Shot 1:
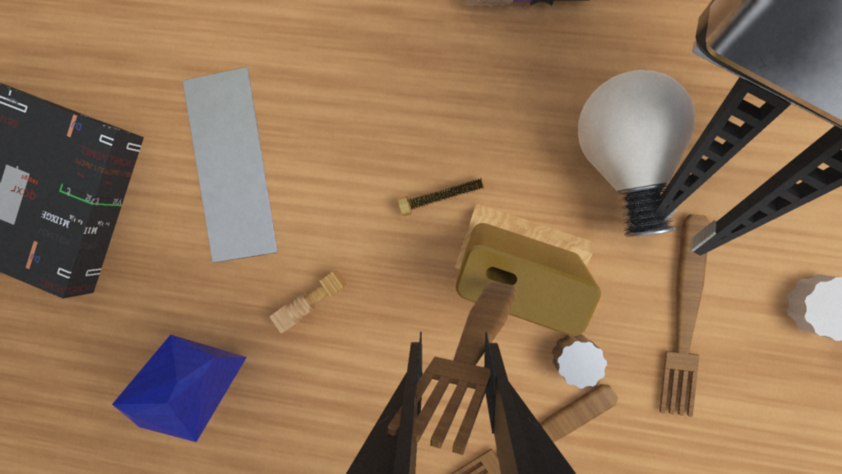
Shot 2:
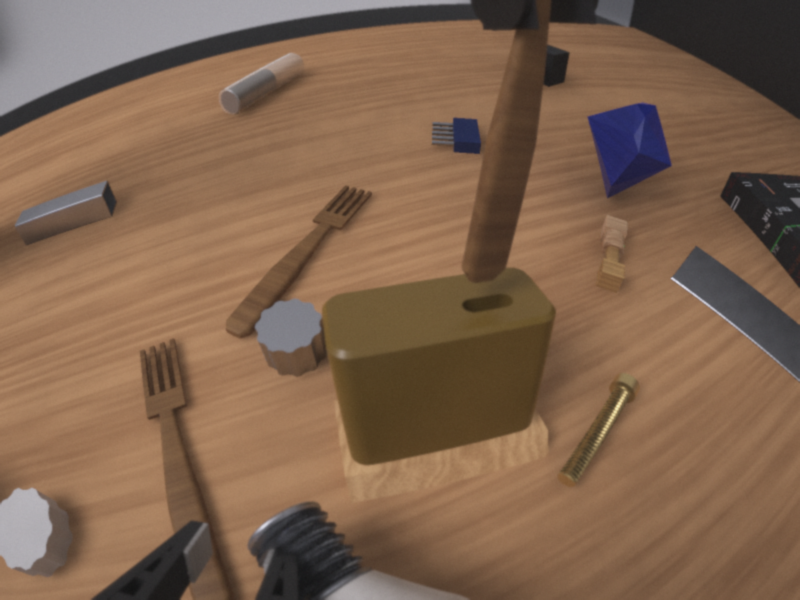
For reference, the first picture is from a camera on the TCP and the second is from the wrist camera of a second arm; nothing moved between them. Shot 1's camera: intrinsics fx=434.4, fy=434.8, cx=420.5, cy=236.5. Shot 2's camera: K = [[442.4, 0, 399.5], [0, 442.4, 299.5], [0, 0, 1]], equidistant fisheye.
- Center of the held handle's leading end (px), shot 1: [502, 286]
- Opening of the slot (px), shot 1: [501, 276]
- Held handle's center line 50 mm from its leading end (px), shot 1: [483, 325]
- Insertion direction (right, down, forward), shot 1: [0.17, -0.25, 0.95]
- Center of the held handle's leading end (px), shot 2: [481, 278]
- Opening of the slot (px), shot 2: [487, 302]
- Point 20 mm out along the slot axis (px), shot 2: [492, 244]
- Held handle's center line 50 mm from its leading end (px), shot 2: [518, 109]
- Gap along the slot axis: 7.4 mm
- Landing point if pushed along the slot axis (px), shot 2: [480, 299]
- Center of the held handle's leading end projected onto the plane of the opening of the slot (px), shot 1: [502, 281]
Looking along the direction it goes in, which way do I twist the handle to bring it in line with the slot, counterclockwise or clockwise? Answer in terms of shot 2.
Twist it 14° clockwise.
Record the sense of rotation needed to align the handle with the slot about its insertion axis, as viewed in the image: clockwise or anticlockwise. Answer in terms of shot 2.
clockwise
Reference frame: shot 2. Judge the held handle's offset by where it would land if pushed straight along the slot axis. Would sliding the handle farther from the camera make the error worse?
Yes
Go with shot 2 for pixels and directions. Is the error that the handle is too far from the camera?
Yes
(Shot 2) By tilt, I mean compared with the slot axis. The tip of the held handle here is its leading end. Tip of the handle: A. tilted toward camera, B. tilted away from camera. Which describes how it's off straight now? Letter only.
A
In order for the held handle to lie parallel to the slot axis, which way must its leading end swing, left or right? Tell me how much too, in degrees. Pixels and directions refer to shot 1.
Left, 9 deg
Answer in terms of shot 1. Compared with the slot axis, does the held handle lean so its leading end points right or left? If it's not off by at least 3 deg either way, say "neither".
Right
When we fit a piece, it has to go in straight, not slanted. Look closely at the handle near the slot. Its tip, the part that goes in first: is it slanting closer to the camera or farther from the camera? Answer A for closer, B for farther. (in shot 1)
B
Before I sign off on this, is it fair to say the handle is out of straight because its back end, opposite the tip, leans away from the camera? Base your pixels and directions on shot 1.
No
